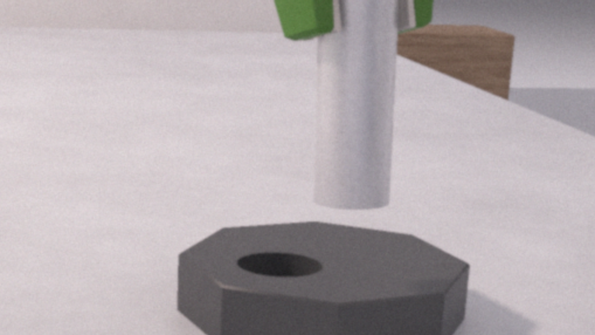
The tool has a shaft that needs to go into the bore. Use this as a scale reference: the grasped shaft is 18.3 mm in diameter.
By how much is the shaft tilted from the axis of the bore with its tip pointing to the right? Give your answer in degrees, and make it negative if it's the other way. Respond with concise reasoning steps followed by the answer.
Tip at [351, 201]
30 mm back along its center line: [355, 73]
If it were straight, that would be at [360, 74]
The difference has a component of 4.0 px to the left
At about 4.33 px/mm, that's 4.0 / 4.33 = 0.9 mm
Its upper end leans asin(0.9 / 30) = 2° that way, so its tip points to the right
=> 2
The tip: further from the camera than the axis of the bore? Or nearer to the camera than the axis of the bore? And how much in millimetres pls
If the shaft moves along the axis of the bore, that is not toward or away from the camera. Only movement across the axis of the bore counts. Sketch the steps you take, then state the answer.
Tip at [351, 201], bore at [279, 264]
Gap along the axis ≈ 20.3 mm
Pushed straight in, it lands at [345, 282]
Its miss has a component of 14.3 px nearer to the camera
Scale that way ≈ 1.16 px/mm
Offset = 14.3 / 1.16 = 12.3 mm
=> Nearer, 12.3 mm
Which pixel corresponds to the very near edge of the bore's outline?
[277, 276]
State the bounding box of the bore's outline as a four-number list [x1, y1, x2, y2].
[236, 252, 322, 277]
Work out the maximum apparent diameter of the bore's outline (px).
86 px
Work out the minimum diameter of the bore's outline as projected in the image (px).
24 px
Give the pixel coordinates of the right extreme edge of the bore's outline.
[322, 266]
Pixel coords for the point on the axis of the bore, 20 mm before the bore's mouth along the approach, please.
[283, 186]
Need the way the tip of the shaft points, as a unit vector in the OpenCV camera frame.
[-0.02, 0.95, 0.31]
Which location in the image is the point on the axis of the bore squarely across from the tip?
[283, 185]
